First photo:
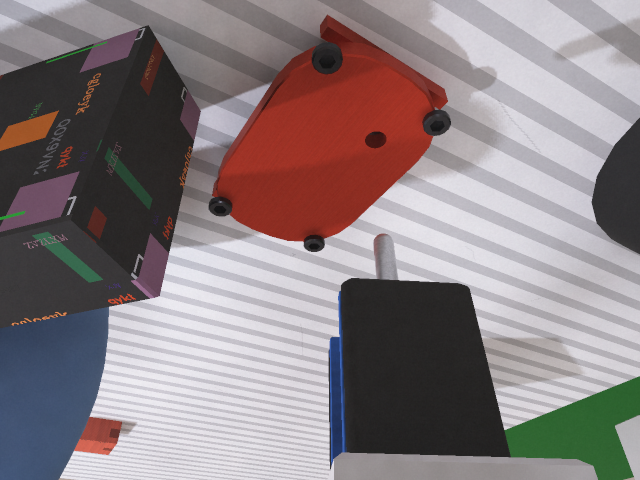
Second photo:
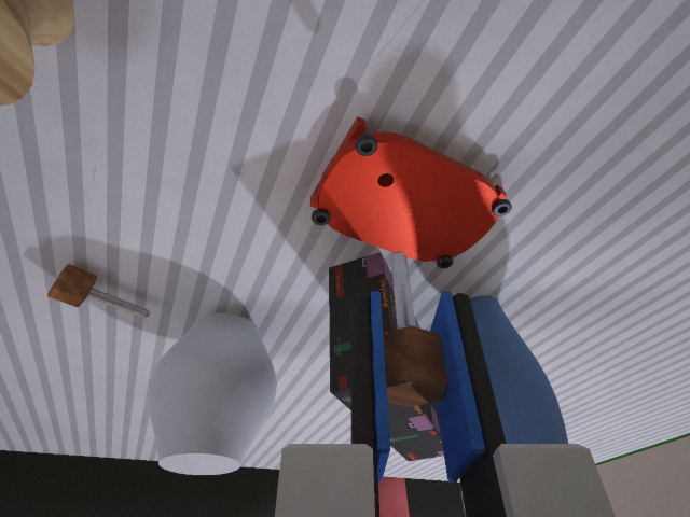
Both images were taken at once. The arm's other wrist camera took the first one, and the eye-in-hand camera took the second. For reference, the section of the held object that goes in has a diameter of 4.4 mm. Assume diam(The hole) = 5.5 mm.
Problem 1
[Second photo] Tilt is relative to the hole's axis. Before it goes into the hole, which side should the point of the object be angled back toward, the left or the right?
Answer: It should be angled back toward the left.
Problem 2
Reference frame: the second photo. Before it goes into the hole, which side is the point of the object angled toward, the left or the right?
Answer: It's angled toward the right.
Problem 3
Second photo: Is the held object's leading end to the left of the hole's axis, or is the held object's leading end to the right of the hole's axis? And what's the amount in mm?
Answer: 0 mm
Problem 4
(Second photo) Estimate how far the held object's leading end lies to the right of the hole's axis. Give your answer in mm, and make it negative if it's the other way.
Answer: 0
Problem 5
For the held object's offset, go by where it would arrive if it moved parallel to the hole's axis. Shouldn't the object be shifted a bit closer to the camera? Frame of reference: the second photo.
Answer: Yes
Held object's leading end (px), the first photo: x=382, y=236
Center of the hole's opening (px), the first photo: x=375, y=139
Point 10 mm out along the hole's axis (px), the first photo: x=379, y=166
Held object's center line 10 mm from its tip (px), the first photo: x=386, y=272
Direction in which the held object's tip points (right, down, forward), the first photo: [0.00, -0.75, 0.66]
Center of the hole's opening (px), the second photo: x=385, y=180
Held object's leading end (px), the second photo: x=398, y=253
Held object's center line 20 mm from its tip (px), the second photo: x=404, y=314
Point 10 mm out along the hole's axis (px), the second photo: x=389, y=199
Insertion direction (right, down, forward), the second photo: [-0.04, -0.74, 0.67]
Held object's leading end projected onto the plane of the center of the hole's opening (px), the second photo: x=385, y=183
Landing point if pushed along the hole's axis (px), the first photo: x=371, y=139
